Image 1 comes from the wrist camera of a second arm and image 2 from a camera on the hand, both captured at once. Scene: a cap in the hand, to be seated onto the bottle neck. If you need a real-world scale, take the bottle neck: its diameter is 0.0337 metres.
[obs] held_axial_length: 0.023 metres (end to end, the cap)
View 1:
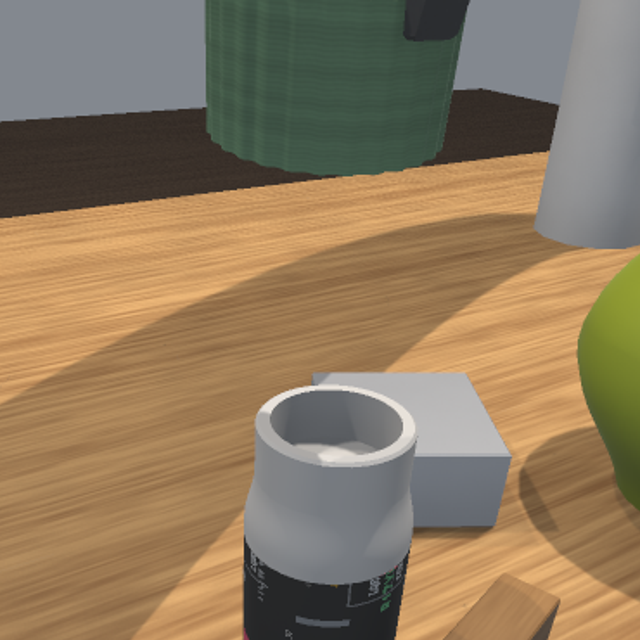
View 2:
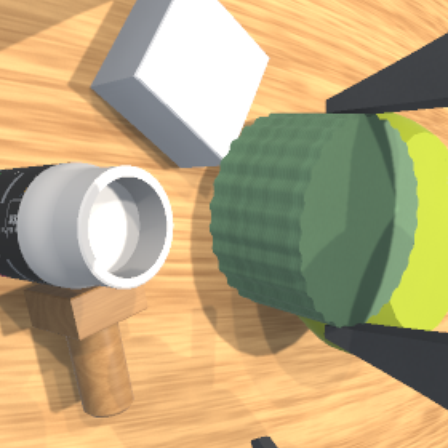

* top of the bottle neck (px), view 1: (336,420)
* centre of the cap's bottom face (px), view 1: (324,132)
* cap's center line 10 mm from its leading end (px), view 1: (330,65)
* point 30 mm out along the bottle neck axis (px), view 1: (348,278)
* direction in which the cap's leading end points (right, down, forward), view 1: [-0.05, 0.73, 0.68]
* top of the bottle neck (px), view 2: (129,227)
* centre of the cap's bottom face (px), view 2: (278,208)
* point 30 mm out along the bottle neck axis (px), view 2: (208,230)
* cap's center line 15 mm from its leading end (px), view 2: (334,217)
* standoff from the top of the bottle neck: 54.0 mm
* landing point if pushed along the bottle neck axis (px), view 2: (119,208)
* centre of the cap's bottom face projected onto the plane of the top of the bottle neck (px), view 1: (307,414)

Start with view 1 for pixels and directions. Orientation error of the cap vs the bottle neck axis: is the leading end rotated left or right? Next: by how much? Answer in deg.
1° left

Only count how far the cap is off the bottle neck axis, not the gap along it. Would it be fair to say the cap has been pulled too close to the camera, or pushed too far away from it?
pushed

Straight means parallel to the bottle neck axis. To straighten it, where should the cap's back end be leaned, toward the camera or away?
It should be leaned away from the camera.

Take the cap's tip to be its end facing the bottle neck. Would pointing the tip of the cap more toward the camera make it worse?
No

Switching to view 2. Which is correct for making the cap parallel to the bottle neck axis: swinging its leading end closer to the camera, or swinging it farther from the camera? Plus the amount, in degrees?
3° closer

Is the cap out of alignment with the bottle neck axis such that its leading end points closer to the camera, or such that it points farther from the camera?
farther

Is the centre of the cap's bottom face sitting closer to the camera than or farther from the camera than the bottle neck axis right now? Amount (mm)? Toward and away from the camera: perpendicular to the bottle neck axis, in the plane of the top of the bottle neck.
3.7 mm closer

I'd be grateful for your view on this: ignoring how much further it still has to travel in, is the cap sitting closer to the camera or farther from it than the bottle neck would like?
closer
